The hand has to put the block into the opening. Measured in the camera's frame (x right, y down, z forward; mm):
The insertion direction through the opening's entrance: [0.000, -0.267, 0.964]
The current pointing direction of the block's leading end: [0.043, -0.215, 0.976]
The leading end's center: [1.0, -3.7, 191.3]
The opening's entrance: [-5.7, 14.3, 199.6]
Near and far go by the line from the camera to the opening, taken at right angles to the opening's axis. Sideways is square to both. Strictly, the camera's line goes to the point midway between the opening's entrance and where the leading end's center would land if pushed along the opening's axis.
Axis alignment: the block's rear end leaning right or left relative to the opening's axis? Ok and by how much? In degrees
Left, 3°
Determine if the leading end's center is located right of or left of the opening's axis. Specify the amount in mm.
Right, 6 mm
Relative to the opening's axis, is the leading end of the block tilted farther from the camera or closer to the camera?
Farther
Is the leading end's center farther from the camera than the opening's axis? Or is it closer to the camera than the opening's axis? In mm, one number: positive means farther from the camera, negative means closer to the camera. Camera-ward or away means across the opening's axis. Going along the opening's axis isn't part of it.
-20
